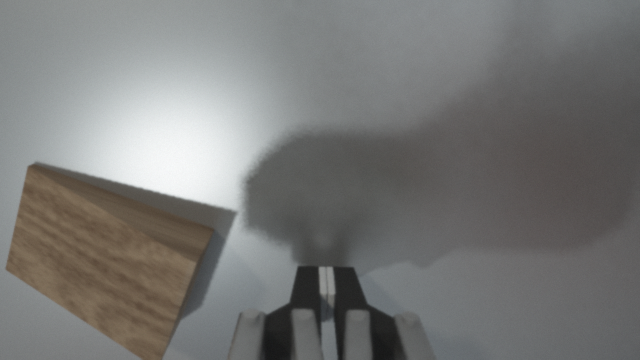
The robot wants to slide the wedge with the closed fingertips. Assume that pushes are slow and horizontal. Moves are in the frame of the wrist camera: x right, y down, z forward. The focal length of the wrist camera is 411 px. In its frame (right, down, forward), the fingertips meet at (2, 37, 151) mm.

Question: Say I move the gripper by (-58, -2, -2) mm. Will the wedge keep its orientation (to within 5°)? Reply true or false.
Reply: true

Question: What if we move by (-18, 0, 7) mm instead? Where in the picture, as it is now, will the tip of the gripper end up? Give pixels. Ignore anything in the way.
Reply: (278, 275)

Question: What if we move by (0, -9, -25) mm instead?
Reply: (326, 271)

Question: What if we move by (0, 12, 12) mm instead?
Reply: (324, 302)
